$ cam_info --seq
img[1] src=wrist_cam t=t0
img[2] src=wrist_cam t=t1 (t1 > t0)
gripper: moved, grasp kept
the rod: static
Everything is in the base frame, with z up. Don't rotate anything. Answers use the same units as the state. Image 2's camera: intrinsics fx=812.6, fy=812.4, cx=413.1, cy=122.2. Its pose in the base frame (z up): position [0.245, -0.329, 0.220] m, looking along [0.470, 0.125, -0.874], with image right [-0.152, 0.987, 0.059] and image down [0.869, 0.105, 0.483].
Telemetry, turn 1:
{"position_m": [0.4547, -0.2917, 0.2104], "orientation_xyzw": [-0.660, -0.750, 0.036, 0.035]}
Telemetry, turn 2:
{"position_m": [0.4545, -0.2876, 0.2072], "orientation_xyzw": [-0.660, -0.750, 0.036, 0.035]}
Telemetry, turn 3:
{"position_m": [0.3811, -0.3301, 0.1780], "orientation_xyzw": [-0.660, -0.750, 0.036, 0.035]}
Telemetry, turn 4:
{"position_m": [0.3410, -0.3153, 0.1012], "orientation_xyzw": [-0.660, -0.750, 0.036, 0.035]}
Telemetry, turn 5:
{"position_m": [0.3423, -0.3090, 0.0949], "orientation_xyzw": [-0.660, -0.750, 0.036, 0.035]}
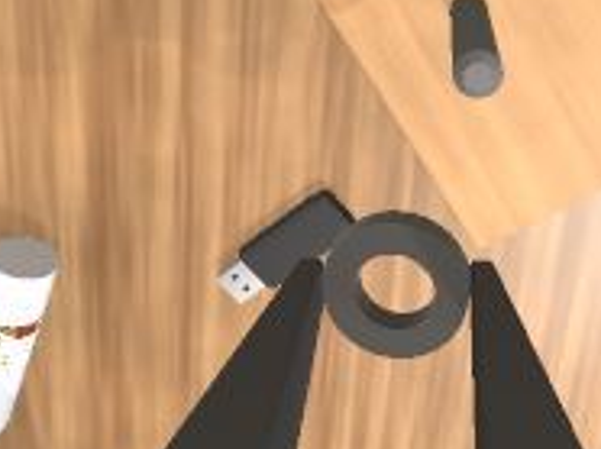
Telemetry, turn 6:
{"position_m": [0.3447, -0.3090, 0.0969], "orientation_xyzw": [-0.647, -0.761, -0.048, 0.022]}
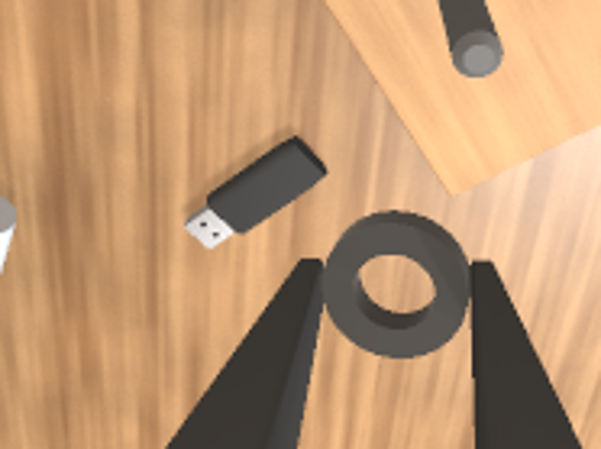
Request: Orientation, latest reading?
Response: [-0.647, -0.761, -0.048, 0.022]
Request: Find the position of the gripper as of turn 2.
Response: [0.4545, -0.2876, 0.2072]
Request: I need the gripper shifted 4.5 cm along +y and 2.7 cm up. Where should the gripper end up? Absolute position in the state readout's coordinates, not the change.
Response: [0.3447, -0.2640, 0.1239]
